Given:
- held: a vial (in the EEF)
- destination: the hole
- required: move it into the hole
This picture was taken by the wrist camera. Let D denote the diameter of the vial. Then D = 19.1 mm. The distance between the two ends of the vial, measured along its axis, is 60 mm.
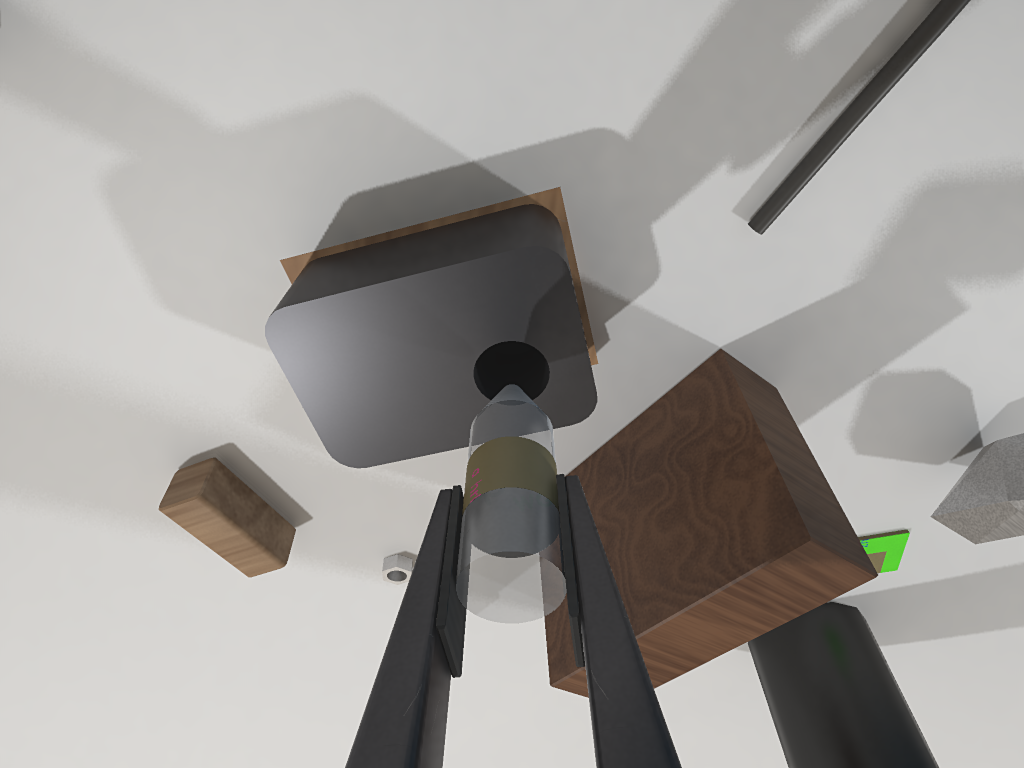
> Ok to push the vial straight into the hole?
Yes. It's lined up and straight, so guide it straight in.
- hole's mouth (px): (511, 374)
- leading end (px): (511, 392)
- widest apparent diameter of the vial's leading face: 19 px
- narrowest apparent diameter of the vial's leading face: 15 px
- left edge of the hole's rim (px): (473, 374)
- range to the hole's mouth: 16.3 cm
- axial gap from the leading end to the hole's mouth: 7.7 mm
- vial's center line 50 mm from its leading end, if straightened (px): (512, 542)
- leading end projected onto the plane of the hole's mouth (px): (511, 375)
